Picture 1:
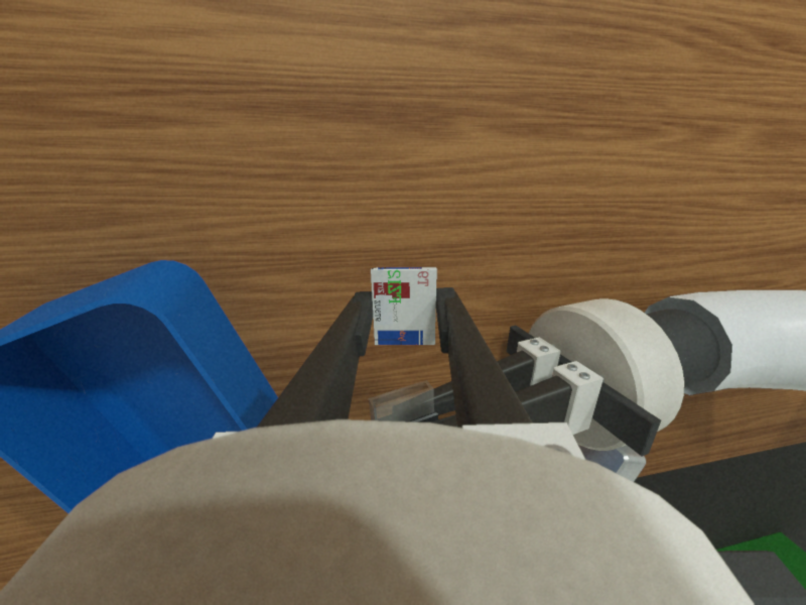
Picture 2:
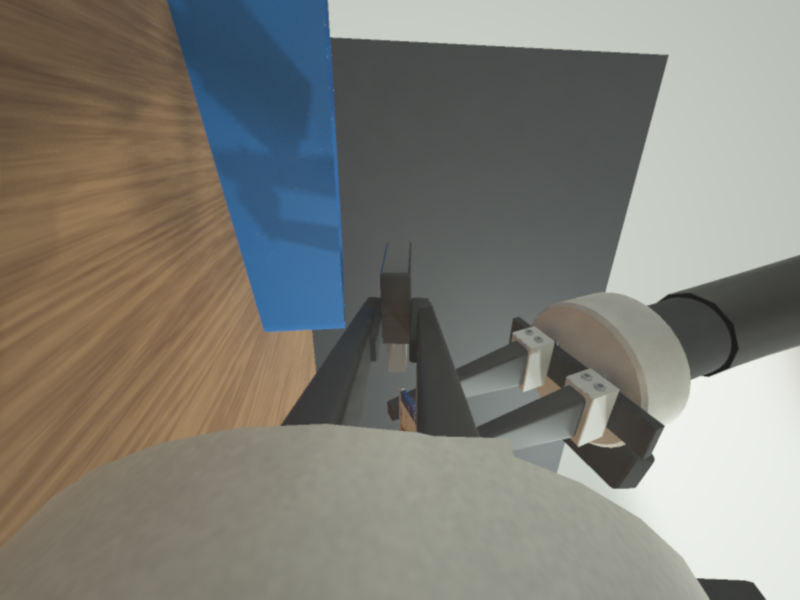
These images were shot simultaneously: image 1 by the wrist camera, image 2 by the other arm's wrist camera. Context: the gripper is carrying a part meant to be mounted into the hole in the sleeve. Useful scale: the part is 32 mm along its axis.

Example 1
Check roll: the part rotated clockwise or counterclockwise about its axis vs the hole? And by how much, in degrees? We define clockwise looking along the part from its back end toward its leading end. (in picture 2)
clockwise, 25°

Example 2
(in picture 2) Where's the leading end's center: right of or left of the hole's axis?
right

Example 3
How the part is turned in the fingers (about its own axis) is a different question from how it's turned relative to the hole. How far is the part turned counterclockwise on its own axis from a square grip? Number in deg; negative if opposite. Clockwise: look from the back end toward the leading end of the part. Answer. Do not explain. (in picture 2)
0

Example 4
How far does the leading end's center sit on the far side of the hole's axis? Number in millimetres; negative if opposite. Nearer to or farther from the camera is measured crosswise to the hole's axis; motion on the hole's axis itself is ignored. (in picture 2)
-0.9

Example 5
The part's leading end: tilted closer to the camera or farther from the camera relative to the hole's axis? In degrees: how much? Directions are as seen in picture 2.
farther, 2°

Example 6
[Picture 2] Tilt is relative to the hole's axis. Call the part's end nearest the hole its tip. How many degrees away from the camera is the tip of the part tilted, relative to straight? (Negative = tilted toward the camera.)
2°
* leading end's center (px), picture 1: (404,343)
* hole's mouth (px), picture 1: (401,393)
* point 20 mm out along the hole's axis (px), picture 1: (399,356)
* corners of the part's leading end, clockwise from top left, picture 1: (375,342), (434,342), (434,345), (374,345)
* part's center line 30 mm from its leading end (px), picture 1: (403,273)
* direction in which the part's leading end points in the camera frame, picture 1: [0.02, 0.91, 0.42]
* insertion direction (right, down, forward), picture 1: [0.05, 0.90, 0.43]
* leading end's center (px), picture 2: (411,402)
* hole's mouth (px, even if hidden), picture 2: (398,350)
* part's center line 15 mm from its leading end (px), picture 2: (411,427)
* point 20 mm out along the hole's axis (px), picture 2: (399,386)
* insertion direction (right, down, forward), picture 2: [-0.01, -0.88, -0.48]
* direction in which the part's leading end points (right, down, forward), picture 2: [-0.01, -0.90, -0.44]
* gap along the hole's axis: 29.0 mm
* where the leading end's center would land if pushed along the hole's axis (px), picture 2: (411,351)
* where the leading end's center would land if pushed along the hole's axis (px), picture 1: (408,400)
